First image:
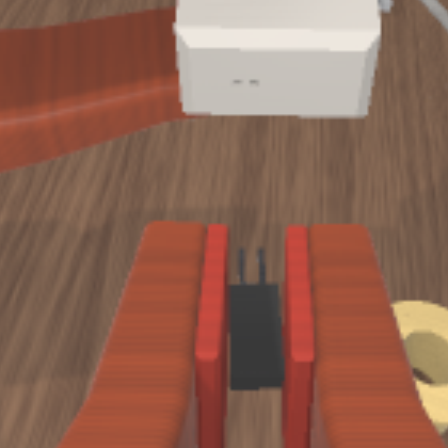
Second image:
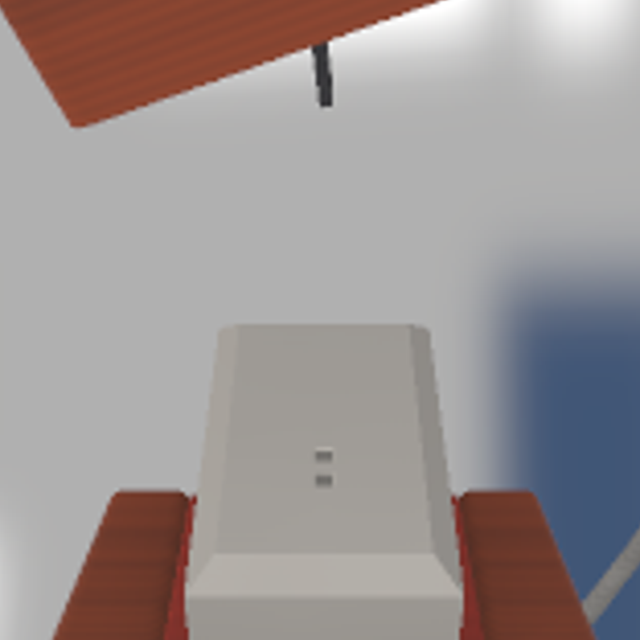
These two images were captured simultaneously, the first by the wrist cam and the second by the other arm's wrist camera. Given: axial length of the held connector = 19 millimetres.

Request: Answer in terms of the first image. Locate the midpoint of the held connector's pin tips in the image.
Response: (250, 250)
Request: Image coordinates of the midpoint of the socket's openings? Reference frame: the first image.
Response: (245, 83)
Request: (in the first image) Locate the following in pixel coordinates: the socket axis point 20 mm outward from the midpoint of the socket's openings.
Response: (241, 191)
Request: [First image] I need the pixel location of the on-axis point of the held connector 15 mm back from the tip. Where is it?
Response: (256, 354)
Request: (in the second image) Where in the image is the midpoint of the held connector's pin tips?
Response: (326, 96)
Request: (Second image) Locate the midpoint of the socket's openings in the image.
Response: (324, 466)
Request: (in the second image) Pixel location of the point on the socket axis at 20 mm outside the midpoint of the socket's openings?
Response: (324, 241)
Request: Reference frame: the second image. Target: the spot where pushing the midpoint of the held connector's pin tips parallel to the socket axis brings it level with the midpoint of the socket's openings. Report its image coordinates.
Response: (325, 452)
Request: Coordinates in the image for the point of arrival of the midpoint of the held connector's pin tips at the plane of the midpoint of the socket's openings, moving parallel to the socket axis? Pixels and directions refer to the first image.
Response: (255, 84)
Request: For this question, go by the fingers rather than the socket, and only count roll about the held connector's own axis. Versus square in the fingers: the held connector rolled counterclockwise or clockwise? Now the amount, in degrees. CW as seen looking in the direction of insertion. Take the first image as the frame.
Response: Unclear from this view: probably between 25° clockwise and 6° counterclockwise. A closer look or another angle would help.
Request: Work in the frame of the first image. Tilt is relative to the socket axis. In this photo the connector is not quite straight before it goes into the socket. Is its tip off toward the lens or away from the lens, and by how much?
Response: Away from the lens, 7°
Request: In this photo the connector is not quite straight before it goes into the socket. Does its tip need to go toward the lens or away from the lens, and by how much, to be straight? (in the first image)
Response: Toward the lens, 7°
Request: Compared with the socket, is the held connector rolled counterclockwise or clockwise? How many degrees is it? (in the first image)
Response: Unclear from this view: probably between 23° clockwise and 8° counterclockwise. A closer look or another angle would help.
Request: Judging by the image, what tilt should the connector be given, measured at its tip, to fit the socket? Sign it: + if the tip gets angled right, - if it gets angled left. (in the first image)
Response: 4°
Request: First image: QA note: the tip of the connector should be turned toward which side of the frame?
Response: Right
